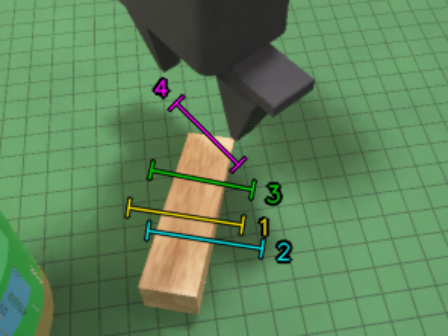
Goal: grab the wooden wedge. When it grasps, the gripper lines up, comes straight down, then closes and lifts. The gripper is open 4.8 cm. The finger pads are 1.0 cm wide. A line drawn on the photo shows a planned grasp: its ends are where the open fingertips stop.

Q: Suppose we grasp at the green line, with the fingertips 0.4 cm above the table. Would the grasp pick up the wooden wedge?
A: Yes.
